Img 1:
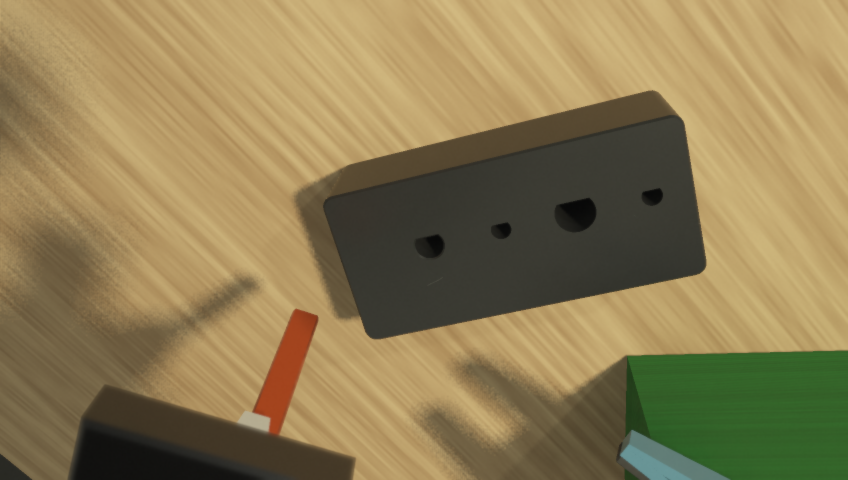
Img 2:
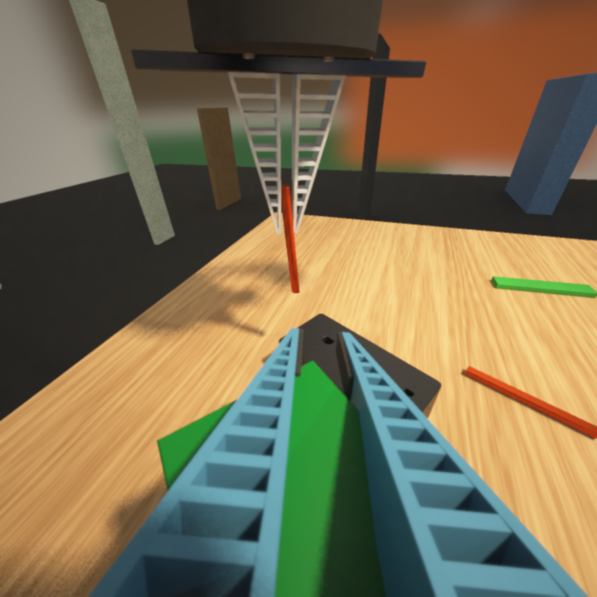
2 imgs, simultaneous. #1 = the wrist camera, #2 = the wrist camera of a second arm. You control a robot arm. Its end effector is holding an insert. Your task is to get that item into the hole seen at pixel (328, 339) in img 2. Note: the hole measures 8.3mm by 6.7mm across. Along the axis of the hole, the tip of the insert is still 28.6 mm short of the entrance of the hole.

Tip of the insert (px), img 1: (305, 317)
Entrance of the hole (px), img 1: (429, 245)
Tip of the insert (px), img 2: (296, 290)
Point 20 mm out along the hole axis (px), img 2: (329, 318)
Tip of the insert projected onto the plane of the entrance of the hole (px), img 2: (297, 320)
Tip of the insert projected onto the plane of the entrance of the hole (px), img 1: (326, 271)
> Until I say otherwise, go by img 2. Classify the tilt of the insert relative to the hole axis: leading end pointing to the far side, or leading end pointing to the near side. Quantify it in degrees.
2.9° to the far side
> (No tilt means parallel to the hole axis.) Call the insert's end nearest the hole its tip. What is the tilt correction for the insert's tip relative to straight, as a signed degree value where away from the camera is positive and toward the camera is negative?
-2.9°
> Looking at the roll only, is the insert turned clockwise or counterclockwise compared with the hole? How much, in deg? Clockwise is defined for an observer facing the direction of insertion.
34.7° clockwise
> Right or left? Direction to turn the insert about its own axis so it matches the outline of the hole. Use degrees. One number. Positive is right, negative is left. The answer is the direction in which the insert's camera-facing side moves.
34.7
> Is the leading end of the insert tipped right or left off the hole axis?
Right
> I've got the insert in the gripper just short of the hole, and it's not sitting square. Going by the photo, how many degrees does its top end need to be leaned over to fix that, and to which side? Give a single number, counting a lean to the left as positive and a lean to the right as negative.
-2.9°
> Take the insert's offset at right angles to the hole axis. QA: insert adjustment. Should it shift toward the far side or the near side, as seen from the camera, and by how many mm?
Near side, 22 mm
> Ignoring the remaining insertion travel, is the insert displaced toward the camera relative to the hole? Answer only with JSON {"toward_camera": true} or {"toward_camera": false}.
{"toward_camera": false}
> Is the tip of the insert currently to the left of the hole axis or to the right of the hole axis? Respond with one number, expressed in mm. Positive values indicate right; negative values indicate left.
-23
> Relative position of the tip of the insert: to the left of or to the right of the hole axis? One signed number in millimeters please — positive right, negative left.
-23
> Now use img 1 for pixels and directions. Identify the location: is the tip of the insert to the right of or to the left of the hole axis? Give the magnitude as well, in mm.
26 mm left
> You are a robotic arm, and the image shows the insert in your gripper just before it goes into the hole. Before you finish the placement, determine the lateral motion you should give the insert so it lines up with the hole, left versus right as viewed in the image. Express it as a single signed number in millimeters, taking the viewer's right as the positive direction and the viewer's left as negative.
+26 mm
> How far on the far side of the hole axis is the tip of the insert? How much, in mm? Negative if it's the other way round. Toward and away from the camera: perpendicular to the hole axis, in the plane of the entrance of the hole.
18
